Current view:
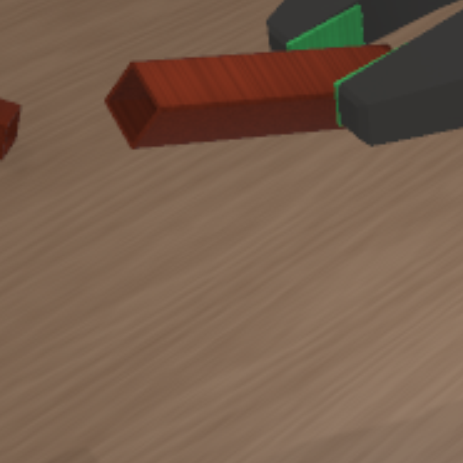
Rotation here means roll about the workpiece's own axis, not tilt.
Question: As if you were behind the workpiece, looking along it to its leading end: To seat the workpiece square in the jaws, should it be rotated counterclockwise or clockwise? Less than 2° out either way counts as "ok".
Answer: Clockwise
